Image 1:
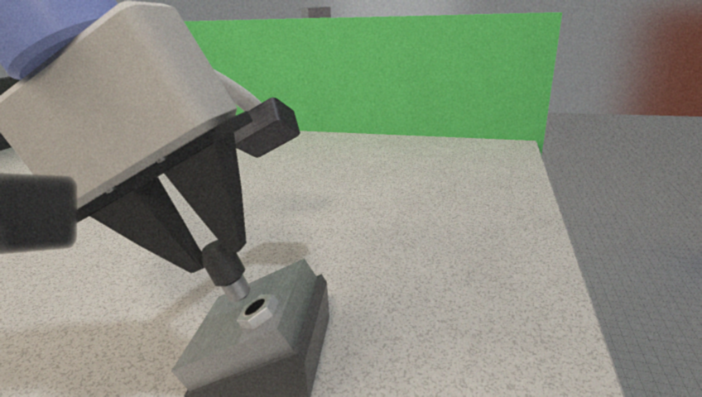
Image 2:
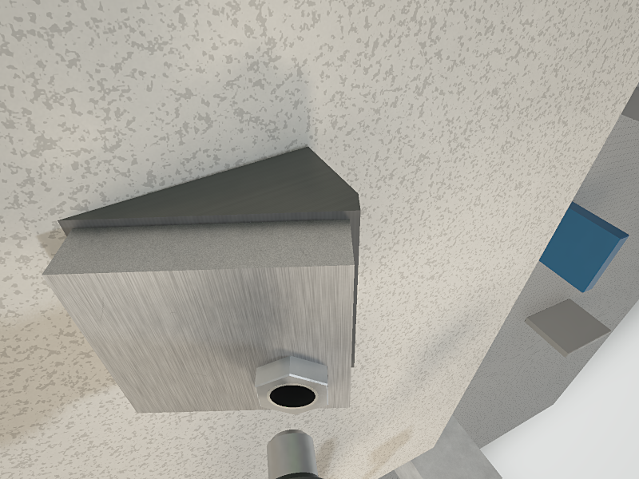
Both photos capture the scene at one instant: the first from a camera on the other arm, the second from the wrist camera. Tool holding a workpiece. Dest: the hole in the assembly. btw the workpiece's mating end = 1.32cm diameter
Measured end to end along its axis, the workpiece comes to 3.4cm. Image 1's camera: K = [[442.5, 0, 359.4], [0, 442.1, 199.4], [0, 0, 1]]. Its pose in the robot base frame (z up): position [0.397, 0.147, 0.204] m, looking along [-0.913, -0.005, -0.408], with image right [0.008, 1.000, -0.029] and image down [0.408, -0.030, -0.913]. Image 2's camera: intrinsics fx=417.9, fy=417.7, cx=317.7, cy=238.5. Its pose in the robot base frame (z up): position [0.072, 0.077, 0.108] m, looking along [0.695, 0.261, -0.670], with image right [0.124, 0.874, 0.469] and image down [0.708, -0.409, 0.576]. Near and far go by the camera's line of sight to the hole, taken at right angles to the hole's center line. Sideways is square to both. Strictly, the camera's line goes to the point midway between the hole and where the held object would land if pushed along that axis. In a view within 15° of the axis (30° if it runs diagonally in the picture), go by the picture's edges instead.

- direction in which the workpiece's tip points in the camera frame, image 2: [-0.15, -0.65, 0.74]
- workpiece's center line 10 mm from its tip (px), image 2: (293, 474)
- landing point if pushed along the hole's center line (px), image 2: (290, 401)
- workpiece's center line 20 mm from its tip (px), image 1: (224, 267)
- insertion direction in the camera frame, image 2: [-0.01, -0.67, 0.75]
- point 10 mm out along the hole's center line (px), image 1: (244, 293)
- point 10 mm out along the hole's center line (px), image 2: (291, 430)
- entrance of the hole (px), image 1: (254, 306)
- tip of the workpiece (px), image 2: (289, 437)
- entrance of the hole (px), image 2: (292, 396)
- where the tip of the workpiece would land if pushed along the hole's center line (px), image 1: (252, 310)
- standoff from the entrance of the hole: 10.7 mm
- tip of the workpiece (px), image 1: (241, 296)

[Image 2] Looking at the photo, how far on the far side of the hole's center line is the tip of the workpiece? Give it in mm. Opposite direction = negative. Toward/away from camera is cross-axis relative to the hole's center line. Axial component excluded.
3.0
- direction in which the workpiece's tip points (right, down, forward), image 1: [0.35, 0.87, 0.35]

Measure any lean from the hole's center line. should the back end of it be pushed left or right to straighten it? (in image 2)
left

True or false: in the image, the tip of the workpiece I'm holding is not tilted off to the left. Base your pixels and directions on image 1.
False

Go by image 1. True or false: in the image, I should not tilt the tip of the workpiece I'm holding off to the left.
True
